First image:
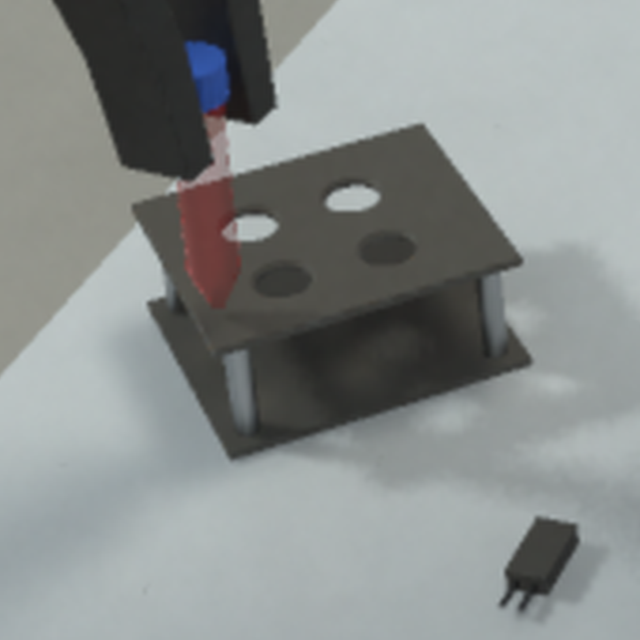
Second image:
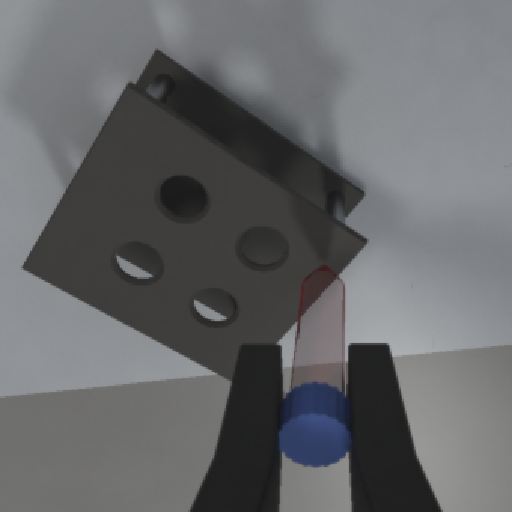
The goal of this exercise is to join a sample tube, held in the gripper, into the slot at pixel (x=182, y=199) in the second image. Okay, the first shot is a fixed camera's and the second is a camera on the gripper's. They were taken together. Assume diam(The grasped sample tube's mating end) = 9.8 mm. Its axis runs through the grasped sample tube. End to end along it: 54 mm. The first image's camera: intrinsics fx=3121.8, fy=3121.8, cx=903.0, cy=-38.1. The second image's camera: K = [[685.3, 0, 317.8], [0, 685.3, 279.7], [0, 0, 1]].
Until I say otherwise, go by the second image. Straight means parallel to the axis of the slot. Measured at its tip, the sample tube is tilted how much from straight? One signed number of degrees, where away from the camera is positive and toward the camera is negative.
+2°
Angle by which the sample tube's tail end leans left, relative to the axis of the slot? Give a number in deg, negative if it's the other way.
1
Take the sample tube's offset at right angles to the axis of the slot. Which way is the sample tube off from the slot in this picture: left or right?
right
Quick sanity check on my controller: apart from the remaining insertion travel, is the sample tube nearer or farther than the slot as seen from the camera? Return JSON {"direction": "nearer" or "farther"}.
{"direction": "farther"}
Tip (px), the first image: (218, 305)
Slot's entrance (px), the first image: (388, 247)
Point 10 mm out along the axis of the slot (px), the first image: (383, 204)
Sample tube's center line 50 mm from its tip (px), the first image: (192, 81)
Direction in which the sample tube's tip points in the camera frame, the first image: [-0.02, 0.86, 0.51]
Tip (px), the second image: (324, 269)
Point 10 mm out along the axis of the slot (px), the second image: (173, 221)
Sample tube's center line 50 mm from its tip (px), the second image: (315, 421)
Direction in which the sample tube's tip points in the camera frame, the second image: [0.04, -0.53, 0.85]
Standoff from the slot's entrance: 1.8 mm
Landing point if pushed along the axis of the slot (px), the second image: (324, 264)
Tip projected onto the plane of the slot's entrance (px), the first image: (219, 313)
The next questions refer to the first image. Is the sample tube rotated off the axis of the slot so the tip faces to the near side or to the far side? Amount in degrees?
Far side, 1°
